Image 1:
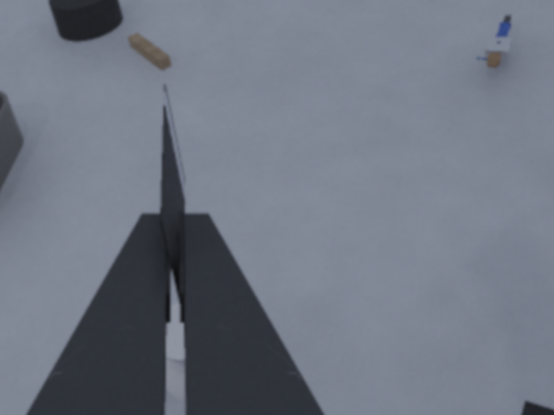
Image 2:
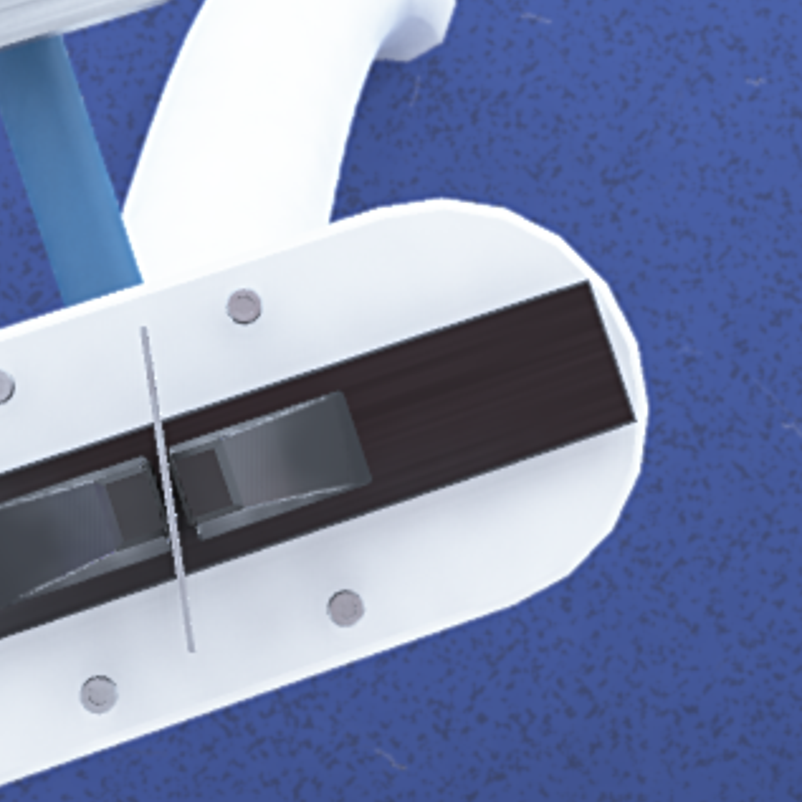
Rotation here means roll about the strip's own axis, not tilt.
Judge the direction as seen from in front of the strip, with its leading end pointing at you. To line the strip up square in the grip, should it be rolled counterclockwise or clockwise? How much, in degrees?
Counterclockwise, 10.0 deg

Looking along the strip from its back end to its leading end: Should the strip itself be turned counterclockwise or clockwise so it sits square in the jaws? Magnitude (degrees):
Clockwise, 10.0 deg

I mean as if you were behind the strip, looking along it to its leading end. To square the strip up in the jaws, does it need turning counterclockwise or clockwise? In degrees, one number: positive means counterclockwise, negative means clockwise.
-10.0

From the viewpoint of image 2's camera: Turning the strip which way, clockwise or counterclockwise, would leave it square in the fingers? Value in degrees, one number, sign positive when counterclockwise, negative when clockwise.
10.0
